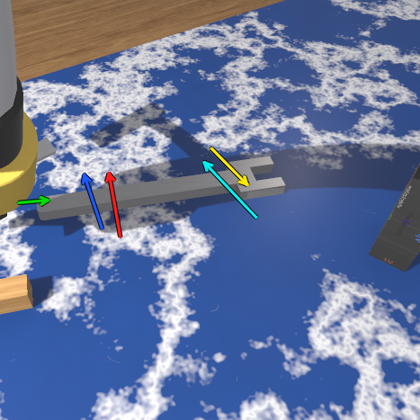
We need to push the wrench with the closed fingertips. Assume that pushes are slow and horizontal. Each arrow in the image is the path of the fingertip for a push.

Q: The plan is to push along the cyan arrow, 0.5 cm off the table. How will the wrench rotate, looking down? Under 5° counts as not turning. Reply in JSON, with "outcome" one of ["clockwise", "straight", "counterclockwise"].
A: {"outcome": "counterclockwise"}
